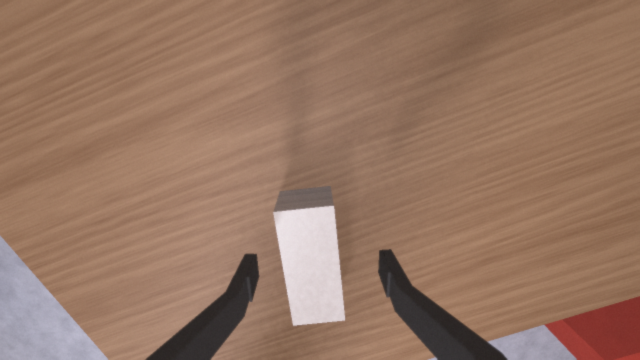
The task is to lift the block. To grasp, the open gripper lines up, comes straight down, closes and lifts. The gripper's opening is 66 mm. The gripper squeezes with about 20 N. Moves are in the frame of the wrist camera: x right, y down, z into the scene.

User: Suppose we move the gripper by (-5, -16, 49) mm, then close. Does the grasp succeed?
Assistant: Yes.
